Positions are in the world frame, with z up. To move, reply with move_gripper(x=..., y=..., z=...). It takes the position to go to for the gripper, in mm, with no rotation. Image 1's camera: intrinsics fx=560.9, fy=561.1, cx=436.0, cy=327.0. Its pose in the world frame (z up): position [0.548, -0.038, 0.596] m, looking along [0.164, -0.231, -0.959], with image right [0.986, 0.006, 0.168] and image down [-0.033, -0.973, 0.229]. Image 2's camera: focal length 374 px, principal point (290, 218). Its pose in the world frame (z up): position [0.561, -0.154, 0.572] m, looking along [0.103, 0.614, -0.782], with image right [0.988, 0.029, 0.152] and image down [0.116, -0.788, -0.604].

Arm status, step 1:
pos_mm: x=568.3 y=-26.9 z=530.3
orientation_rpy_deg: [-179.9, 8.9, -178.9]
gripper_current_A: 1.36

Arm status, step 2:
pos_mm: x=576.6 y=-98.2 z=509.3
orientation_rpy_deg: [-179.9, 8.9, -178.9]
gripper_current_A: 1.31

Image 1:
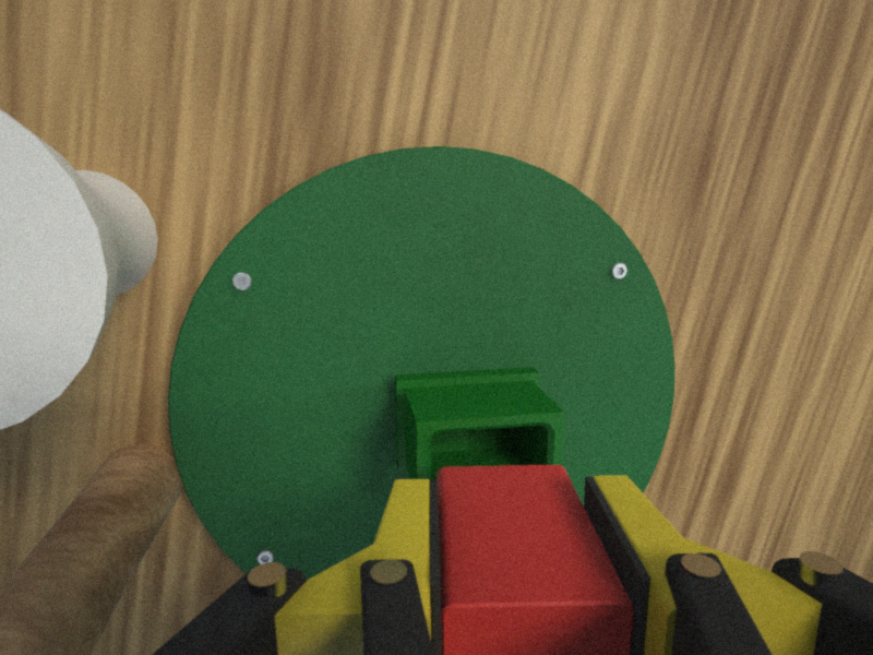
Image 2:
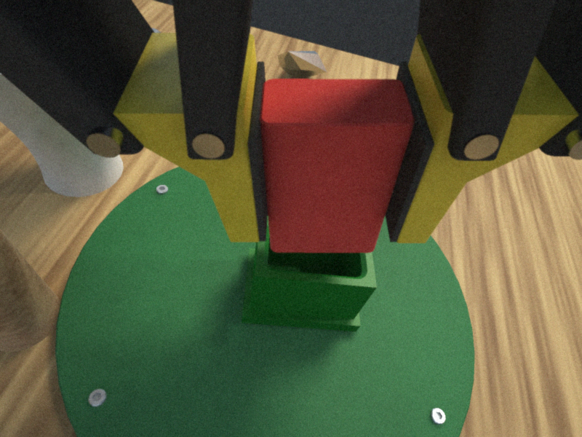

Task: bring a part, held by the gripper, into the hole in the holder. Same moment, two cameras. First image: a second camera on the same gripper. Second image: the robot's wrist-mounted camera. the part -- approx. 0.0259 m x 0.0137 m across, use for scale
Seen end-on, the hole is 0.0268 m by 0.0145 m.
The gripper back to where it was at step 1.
move_gripper(x=568.3, y=-26.9, z=530.3)
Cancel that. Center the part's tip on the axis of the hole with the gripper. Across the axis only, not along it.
move_gripper(x=577.5, y=-96.3, z=509.3)
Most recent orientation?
[-179.9, 8.9, -178.9]
